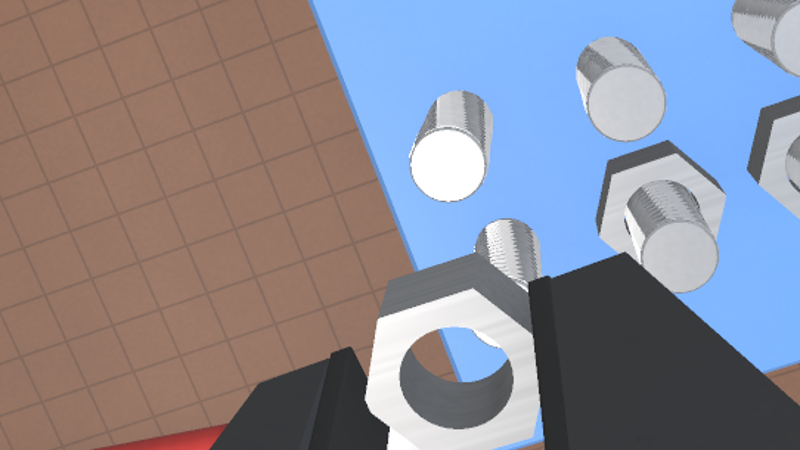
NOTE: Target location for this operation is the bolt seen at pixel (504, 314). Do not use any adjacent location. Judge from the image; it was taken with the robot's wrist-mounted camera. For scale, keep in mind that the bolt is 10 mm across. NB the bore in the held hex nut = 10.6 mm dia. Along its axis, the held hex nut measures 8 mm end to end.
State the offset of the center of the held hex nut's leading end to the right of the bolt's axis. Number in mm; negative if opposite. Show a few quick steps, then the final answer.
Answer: Leading end at (461, 335), bolt at (504, 314)
Gap along the axis ≈ 28.0 mm
Pushed straight on, it lands at (473, 244)
Its miss has a component of 36.7 px left
Scale that way ≈ 7.96 px/mm
Offset = 36.7 / 7.96 = 4.6 mm
Answer: -4.6
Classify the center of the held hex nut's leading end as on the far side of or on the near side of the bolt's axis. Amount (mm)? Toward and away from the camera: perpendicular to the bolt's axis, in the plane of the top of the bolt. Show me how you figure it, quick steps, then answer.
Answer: Leading end at (461, 335), bolt at (504, 314)
Gap along the axis ≈ 28.0 mm
Pushed straight on, it lands at (473, 244)
Its miss has a component of 66.2 px to the near side
Scale that way ≈ 7.53 px/mm
Offset = 66.2 / 7.53 = 8.8 mm
Answer: Near side, 8.8 mm
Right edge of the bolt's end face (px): (542, 318)
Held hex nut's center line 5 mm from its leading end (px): (458, 360)
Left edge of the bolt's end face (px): (466, 310)
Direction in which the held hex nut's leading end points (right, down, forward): [0.06, -0.27, 0.96]
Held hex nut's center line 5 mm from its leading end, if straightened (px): (458, 356)
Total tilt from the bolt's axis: 4 degrees
